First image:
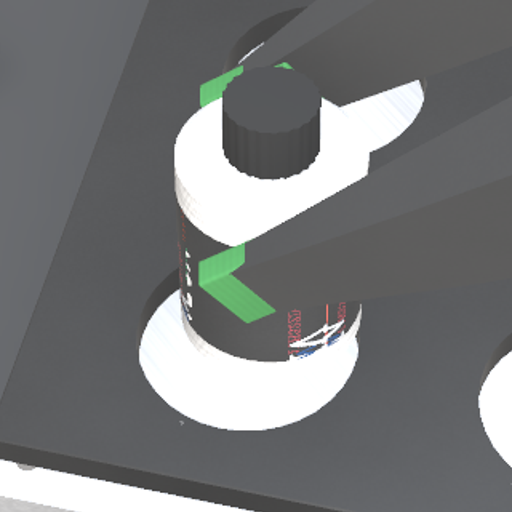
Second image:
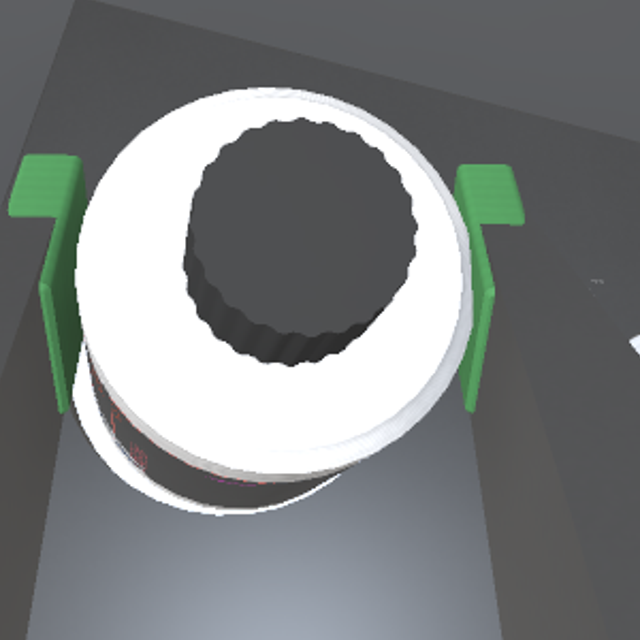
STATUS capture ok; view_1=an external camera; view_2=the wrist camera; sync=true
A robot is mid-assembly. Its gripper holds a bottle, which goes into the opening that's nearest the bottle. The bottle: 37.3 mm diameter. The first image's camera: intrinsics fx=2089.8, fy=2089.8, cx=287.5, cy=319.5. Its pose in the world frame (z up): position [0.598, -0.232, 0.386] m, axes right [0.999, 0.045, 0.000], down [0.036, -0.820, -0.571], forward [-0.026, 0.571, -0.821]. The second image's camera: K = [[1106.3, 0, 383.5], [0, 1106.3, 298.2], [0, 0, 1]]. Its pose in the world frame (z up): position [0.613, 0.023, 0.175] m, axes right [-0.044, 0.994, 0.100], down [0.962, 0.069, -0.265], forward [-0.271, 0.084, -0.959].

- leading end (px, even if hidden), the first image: [271, 316]
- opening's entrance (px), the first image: [248, 335]
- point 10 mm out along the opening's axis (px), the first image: [247, 308]
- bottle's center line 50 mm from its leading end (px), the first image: [271, 141]
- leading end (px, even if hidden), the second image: [237, 369]
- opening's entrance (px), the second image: [232, 343]
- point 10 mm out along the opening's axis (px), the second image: [230, 326]
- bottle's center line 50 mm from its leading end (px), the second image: [288, 262]
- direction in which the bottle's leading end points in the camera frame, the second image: [-0.22, 0.25, 0.94]
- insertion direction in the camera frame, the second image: [-0.10, 0.27, 0.96]
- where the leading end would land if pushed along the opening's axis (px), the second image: [238, 378]
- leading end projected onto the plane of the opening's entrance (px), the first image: [271, 332]
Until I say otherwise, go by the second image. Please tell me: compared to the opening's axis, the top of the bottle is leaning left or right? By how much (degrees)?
right, 7°
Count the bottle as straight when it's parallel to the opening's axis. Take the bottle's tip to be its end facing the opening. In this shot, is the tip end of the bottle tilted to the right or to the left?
It's tilted to the left.
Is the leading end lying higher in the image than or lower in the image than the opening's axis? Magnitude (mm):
lower, 5 mm
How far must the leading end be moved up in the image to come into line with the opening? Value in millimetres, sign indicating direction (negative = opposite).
5
